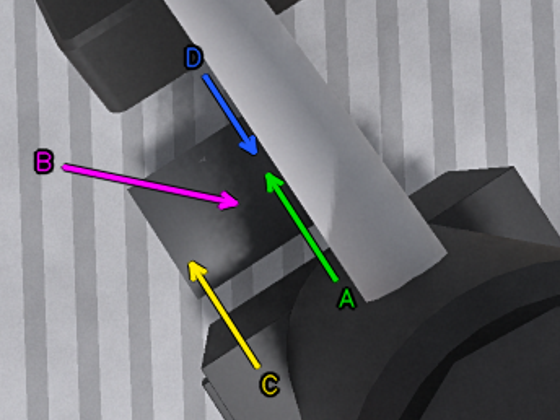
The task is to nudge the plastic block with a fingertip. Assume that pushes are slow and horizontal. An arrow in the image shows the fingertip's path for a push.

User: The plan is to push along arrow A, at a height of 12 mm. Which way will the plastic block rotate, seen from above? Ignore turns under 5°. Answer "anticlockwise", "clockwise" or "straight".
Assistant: anticlockwise

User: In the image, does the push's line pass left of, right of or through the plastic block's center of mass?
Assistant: Right of it

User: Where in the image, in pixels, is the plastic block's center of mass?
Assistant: (227, 201)

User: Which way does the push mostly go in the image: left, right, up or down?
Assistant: up
